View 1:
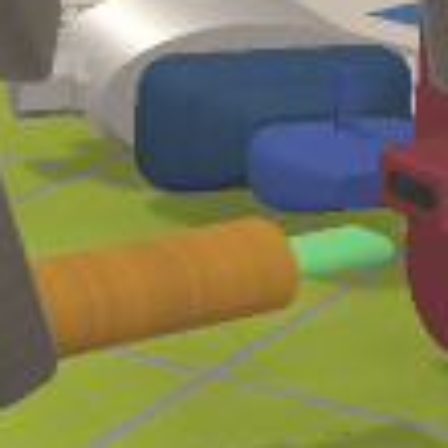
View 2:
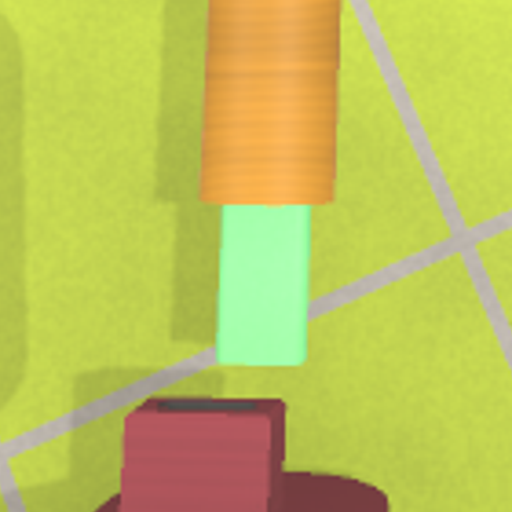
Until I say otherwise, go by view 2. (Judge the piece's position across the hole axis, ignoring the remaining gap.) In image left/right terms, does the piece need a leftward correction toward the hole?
Yes

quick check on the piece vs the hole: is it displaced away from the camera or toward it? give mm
away from the camera, 5.2 mm

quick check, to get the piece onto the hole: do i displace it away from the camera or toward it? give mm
toward the camera, 5.2 mm
